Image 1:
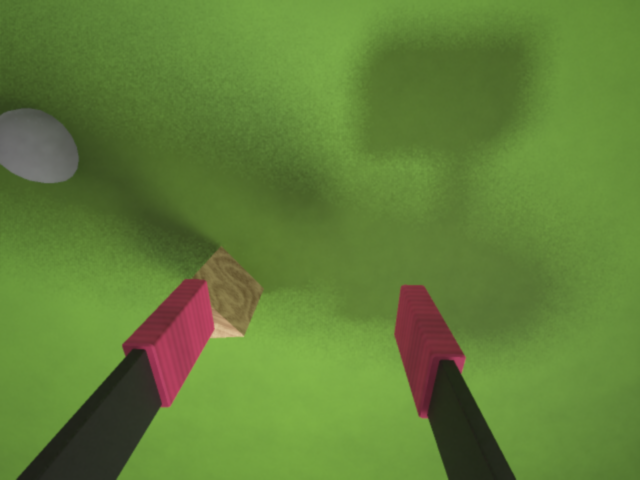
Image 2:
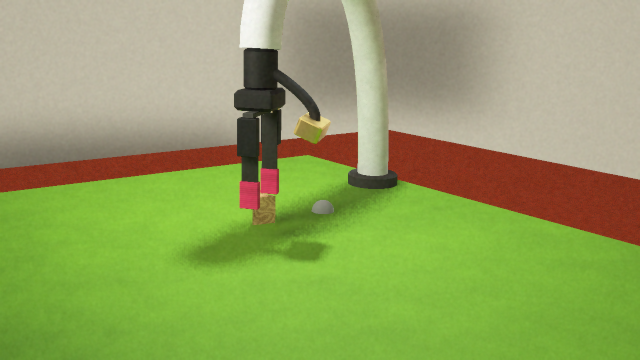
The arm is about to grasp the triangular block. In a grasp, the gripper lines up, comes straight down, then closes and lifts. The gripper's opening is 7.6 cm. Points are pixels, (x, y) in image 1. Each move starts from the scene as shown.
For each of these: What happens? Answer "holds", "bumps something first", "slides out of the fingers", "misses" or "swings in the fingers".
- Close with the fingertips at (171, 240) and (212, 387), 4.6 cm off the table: misses
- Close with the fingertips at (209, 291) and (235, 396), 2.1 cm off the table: bumps something first
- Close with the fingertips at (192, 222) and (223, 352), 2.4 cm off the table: holds
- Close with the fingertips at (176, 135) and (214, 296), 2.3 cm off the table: bumps something first
